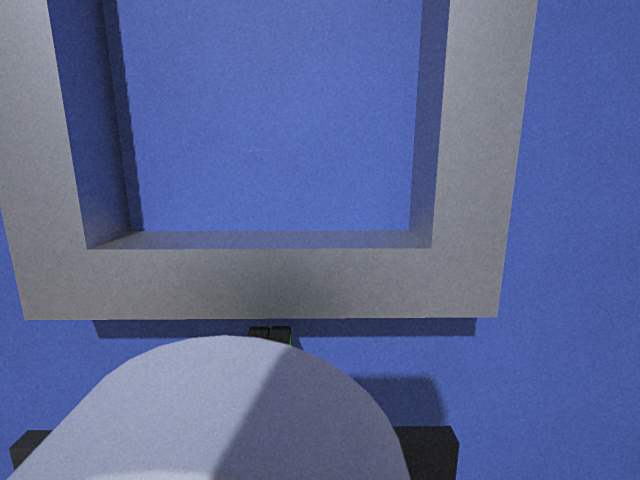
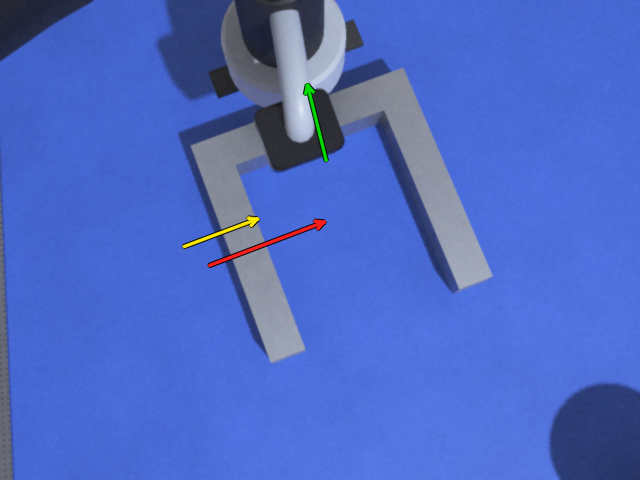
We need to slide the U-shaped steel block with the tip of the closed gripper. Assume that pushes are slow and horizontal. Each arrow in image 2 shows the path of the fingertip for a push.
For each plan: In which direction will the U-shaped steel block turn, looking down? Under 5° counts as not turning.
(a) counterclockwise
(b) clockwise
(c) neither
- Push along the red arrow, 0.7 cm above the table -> a
